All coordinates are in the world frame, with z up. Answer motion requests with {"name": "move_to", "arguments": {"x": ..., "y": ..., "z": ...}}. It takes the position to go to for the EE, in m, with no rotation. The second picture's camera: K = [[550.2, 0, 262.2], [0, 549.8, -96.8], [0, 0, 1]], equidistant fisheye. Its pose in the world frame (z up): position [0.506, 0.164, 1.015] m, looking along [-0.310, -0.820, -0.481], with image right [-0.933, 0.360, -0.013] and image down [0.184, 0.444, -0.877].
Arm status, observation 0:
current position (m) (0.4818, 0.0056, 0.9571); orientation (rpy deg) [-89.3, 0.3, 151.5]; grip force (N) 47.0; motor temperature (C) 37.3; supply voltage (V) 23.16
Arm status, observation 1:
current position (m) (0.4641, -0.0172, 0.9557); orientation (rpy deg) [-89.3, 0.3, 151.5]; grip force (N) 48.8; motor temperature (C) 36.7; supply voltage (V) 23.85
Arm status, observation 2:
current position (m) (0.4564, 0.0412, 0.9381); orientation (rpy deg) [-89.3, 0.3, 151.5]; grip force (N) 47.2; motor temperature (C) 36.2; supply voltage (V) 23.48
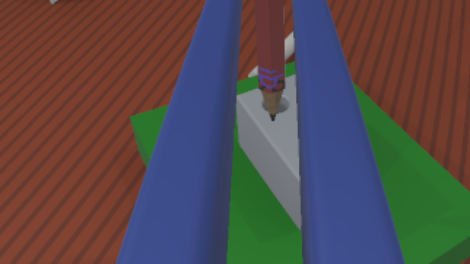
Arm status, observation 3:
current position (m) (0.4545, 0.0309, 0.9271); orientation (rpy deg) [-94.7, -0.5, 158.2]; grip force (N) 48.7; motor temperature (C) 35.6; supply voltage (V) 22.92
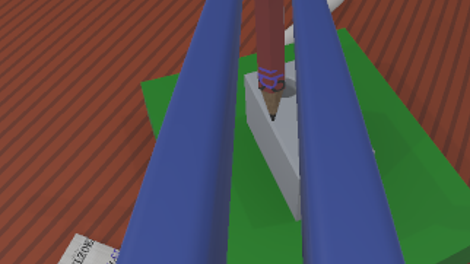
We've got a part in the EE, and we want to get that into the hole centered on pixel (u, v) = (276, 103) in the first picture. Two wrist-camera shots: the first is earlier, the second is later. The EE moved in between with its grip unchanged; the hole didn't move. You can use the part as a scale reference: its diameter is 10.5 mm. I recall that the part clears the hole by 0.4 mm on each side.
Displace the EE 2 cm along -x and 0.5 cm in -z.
{"name": "move_to", "arguments": {"x": 0.4345, "y": 0.0309, "z": 0.9221}}

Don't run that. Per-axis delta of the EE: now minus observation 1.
(-0.0096, 0.0481, -0.0286)
